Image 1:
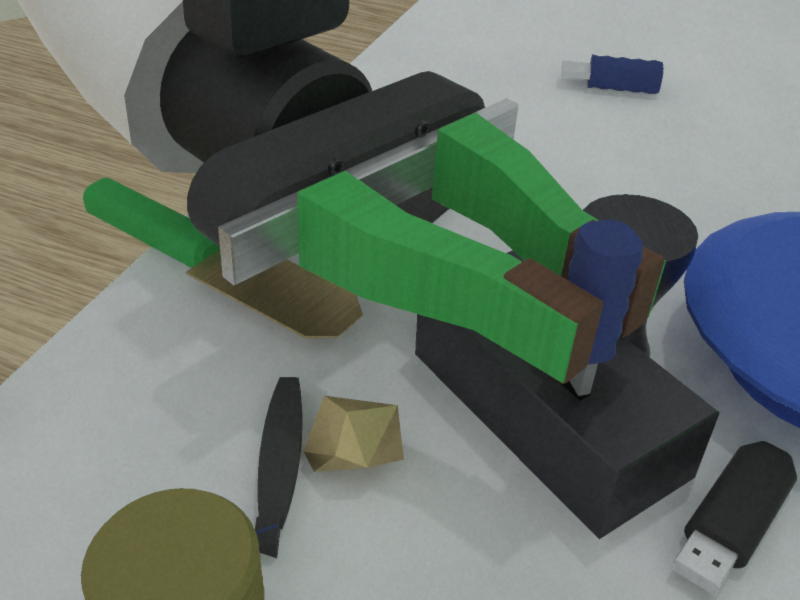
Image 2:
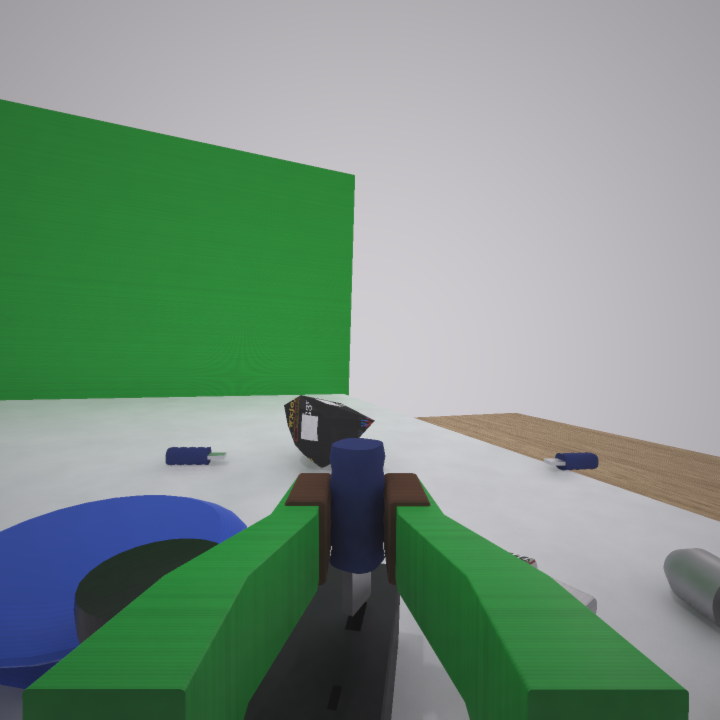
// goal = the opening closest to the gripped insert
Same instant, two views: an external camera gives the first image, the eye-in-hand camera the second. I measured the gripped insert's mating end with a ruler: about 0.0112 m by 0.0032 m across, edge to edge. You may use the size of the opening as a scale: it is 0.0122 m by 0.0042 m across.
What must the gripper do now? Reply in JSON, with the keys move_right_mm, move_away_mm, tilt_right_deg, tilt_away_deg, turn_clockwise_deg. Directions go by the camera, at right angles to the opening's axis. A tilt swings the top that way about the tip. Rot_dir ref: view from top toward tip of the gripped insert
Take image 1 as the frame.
{"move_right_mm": -1.2, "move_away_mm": 0.9, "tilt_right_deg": -1, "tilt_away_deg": -1, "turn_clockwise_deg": -19}
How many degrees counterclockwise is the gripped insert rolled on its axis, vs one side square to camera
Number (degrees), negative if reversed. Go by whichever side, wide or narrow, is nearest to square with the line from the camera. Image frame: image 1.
34
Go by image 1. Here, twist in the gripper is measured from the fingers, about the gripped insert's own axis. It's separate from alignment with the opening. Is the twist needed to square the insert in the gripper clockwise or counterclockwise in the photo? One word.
counterclockwise
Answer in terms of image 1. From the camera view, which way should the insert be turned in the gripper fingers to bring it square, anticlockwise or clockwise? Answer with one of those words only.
anticlockwise
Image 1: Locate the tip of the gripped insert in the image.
[575, 380]
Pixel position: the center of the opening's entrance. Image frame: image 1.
[570, 383]
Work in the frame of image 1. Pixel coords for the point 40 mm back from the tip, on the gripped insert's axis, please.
[605, 261]
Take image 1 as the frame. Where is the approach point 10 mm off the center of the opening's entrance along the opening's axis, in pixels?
[575, 356]
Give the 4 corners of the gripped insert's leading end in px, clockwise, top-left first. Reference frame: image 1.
[562, 368], [572, 366], [588, 394], [578, 395]
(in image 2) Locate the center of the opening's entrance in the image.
[356, 614]
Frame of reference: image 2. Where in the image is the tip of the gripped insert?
[357, 604]
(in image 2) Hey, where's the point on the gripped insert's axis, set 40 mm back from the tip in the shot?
[357, 467]
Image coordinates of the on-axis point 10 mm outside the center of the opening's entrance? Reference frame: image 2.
[357, 580]
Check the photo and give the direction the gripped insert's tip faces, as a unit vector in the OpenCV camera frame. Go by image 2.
[0.00, 1.00, 0.02]
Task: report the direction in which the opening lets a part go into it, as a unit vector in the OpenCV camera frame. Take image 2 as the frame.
[-0.03, 1.00, 0.03]
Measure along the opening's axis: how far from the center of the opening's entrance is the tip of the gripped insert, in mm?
2.2 mm
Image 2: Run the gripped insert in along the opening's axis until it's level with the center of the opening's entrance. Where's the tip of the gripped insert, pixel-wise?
[356, 611]
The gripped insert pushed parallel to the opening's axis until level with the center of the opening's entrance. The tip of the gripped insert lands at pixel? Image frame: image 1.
[574, 386]
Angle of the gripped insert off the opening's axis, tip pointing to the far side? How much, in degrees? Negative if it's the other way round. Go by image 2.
0
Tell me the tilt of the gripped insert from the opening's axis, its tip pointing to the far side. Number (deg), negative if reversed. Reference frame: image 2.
0
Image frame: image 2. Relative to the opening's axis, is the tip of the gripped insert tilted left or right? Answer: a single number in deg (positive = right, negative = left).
1
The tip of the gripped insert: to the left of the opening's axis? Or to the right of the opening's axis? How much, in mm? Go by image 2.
Right, 0.2 mm
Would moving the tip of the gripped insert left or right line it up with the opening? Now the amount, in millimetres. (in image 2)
Left, 0.2 mm
